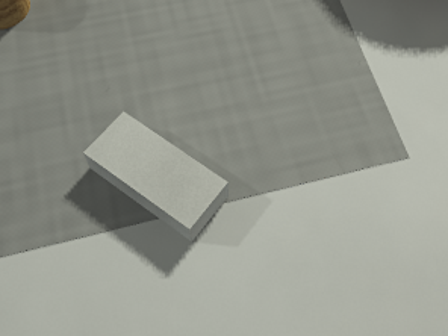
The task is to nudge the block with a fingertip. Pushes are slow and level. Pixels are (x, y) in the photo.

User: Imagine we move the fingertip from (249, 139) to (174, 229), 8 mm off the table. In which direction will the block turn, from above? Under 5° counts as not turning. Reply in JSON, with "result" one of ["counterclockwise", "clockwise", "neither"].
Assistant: {"result": "clockwise"}
